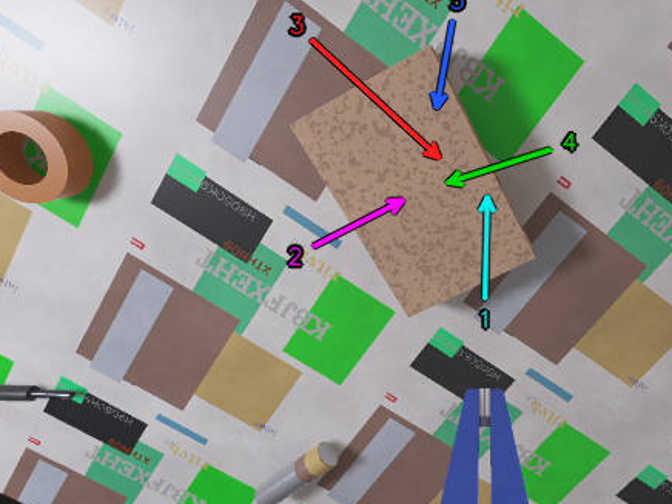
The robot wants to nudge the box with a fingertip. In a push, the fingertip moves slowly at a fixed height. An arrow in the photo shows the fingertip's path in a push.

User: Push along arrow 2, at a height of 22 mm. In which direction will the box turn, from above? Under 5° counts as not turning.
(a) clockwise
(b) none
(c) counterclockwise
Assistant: b
